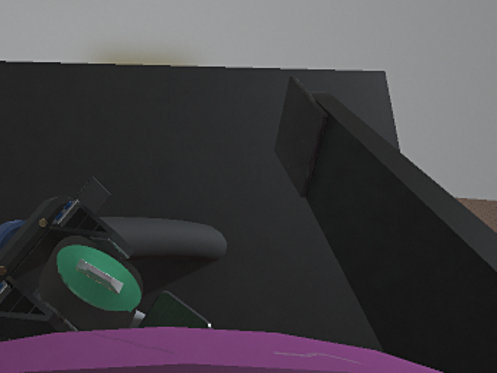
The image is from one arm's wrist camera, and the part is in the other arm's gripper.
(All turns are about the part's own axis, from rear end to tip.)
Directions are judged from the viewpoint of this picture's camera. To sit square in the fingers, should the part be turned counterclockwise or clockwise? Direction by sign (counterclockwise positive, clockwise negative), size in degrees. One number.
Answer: -11
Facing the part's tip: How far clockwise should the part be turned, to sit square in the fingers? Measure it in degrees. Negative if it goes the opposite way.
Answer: 11
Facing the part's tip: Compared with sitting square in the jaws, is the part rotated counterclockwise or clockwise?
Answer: Counterclockwise
